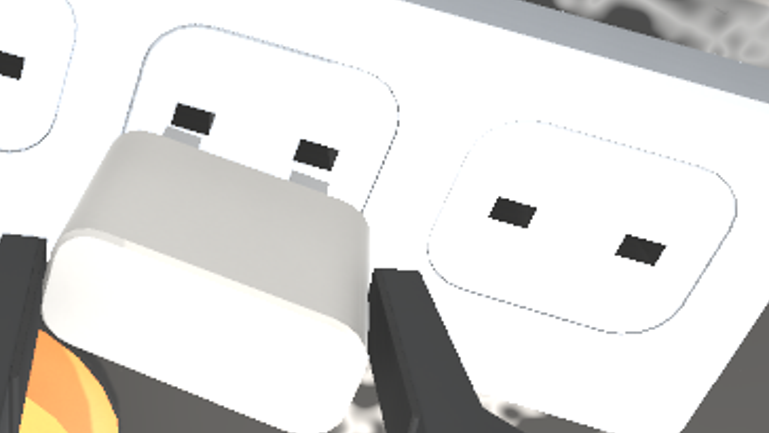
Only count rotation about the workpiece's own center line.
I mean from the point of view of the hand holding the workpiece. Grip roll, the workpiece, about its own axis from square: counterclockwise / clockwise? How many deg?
11° clockwise

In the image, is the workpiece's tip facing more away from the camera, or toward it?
away
